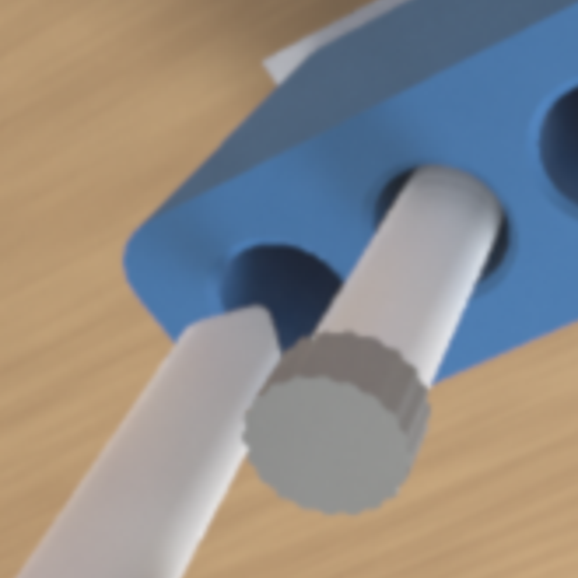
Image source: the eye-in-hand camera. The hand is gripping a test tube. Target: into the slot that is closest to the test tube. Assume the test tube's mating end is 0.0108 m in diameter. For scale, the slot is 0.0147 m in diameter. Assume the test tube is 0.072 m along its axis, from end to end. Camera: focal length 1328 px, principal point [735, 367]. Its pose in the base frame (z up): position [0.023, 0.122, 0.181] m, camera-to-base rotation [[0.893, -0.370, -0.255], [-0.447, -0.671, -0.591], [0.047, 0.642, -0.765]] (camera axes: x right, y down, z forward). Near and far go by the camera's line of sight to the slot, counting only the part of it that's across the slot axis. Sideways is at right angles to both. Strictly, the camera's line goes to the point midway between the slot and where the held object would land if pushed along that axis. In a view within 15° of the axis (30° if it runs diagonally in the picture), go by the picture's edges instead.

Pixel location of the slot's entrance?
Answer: [282, 307]
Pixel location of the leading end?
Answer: [257, 317]
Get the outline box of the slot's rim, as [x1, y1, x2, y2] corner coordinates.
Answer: [215, 247, 349, 364]
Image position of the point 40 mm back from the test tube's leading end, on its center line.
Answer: [117, 551]
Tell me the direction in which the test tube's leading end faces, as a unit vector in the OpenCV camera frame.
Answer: [-0.02, -0.52, 0.85]
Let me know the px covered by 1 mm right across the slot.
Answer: 9.5
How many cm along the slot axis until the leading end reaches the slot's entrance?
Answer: 0.16 cm
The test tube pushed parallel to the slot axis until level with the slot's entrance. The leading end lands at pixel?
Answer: [262, 310]
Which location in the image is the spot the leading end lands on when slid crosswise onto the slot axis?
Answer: [277, 314]
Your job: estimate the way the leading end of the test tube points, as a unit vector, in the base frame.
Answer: [-0.04, -0.15, -0.99]
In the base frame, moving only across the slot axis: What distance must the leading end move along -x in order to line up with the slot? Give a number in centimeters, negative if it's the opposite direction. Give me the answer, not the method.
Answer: -0.23
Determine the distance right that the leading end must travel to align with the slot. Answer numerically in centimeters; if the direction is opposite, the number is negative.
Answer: +0.15
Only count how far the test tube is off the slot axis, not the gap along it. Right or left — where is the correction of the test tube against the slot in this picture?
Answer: Right
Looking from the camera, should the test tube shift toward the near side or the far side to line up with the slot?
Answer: Near side
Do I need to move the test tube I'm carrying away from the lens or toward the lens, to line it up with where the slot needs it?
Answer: I need to move it toward the lens.
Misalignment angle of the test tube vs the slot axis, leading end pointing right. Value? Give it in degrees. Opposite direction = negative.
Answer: -2.4
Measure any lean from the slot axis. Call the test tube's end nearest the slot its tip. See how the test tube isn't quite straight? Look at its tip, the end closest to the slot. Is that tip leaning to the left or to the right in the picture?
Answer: Left
